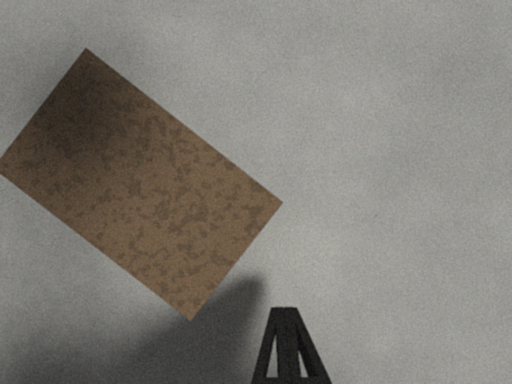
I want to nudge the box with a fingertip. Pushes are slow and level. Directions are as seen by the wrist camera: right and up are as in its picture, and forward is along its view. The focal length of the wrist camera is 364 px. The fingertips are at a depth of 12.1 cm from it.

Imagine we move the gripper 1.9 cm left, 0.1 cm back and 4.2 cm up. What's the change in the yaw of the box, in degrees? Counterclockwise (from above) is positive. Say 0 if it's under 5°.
14

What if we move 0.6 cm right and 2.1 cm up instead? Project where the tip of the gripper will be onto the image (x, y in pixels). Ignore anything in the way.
[301, 250]

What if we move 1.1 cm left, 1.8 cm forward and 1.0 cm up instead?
[252, 271]

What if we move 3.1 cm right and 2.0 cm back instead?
[400, 337]

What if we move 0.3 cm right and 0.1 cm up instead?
[291, 311]
